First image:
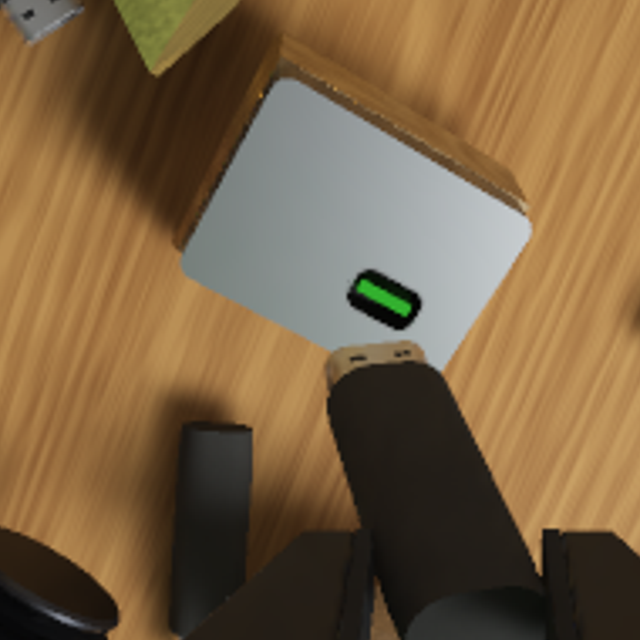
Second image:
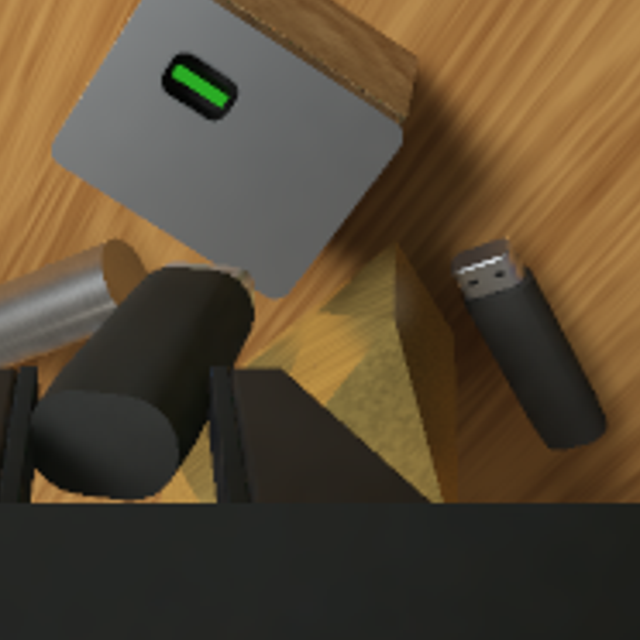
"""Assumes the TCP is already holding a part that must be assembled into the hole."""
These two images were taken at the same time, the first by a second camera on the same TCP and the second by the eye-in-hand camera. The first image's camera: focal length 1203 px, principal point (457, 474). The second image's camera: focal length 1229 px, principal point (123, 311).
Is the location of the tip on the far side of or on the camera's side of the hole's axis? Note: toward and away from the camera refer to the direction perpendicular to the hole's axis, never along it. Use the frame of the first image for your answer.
camera's side

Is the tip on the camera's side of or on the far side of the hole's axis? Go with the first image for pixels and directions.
camera's side

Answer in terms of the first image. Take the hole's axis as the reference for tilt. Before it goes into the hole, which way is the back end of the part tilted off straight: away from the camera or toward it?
The back end is tilted 5° away from the camera.

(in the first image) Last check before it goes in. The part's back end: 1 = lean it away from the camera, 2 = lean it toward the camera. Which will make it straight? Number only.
2

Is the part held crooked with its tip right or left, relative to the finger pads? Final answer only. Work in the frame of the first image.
left

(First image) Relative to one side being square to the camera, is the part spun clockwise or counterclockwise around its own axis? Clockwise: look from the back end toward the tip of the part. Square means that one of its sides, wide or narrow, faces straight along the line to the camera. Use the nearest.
clockwise

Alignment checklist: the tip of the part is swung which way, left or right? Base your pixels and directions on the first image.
left

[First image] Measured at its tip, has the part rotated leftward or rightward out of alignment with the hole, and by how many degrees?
Leftward, 7°

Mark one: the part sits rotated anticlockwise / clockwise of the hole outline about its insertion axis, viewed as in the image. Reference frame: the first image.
anticlockwise
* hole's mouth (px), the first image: (384, 300)
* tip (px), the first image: (375, 369)
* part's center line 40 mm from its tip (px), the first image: (473, 616)
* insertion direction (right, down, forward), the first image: [-0.11, -0.49, 0.86]
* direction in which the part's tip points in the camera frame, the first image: [-0.24, -0.55, 0.80]
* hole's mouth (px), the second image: (199, 87)
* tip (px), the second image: (205, 292)
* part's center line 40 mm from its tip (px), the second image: (107, 436)
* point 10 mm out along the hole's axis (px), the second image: (195, 102)
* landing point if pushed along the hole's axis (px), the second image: (223, 169)
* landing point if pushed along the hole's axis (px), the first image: (356, 222)
